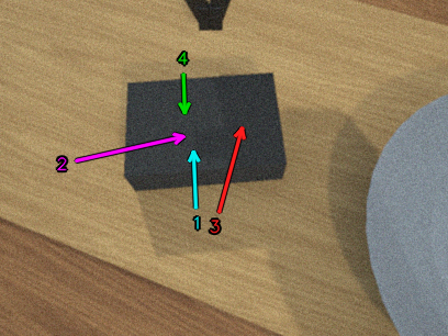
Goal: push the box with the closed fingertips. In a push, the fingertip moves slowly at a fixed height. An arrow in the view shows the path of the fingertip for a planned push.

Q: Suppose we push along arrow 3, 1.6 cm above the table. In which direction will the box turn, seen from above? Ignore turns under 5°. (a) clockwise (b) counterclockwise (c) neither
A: b
